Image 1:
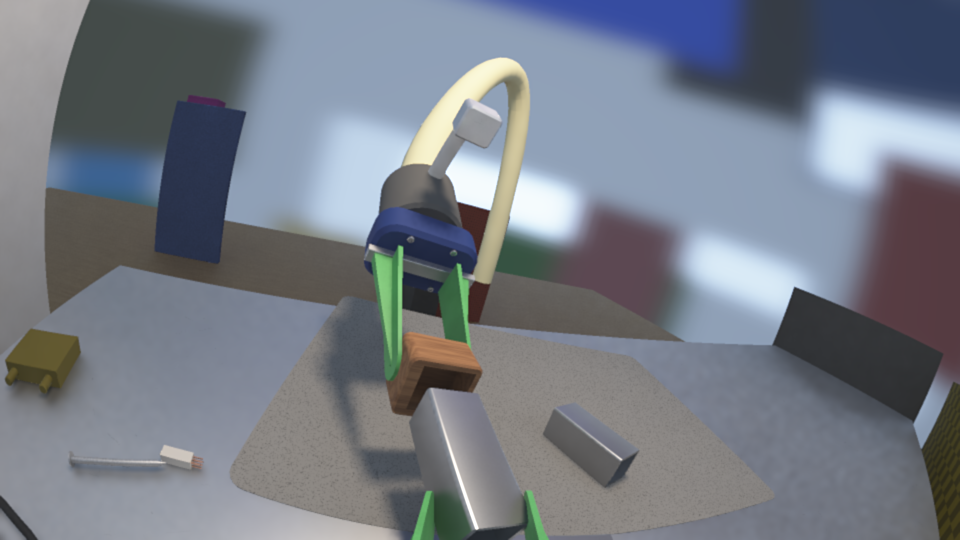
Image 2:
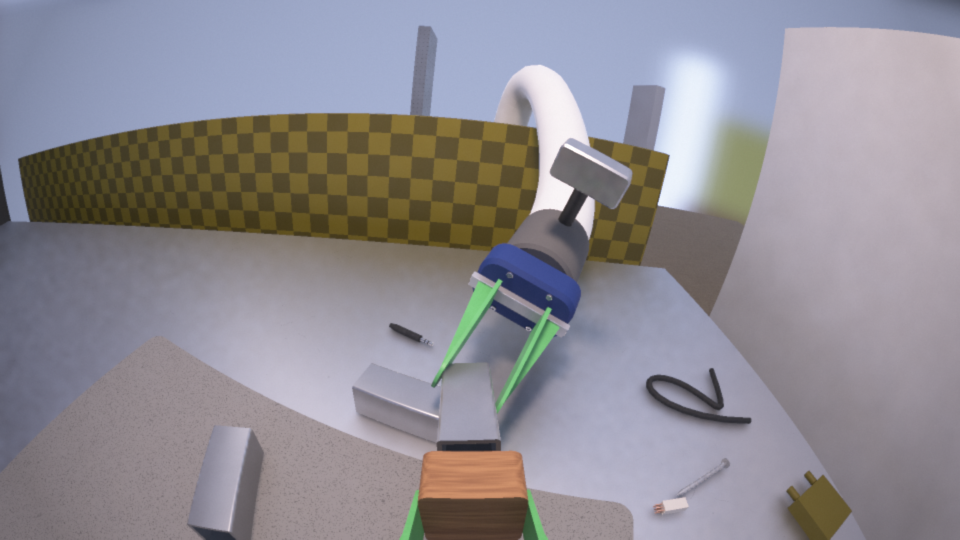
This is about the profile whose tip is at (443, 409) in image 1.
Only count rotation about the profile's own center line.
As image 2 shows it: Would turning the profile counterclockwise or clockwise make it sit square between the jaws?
clockwise

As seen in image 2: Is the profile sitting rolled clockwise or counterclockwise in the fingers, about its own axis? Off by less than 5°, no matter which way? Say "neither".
counterclockwise

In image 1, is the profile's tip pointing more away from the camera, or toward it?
away

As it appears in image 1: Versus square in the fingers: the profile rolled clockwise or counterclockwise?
clockwise
